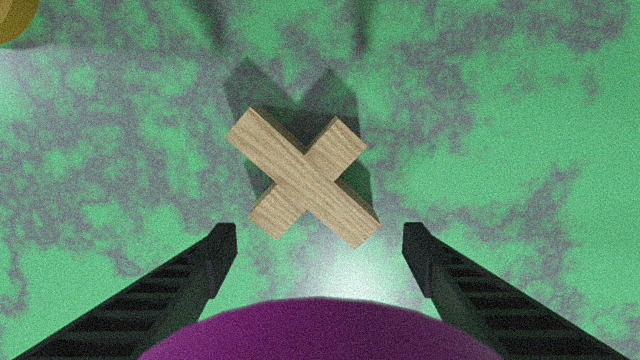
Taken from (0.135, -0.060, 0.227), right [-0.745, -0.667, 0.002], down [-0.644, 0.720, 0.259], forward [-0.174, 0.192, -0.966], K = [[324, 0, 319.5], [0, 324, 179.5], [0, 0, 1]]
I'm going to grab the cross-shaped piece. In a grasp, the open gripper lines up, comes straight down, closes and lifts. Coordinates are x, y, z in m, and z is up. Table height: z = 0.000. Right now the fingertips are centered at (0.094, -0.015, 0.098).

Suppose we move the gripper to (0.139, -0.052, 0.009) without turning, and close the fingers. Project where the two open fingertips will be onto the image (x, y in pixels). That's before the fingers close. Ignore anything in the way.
(251, 98) and (361, 97)

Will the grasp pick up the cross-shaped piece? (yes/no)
no

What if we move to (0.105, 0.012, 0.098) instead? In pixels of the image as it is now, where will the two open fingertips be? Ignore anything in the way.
(179, 264) and (341, 263)

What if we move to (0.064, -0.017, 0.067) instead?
(298, 246) and (431, 245)

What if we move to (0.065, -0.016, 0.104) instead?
(289, 284) and (456, 284)

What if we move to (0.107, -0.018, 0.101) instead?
(213, 218) and (387, 217)

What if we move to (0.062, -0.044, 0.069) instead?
(334, 214) and (472, 214)

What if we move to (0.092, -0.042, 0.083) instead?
(285, 187) and (440, 187)

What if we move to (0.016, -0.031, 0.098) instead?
(390, 318) and (543, 317)

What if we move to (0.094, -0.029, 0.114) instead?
(249, 231) and (439, 231)
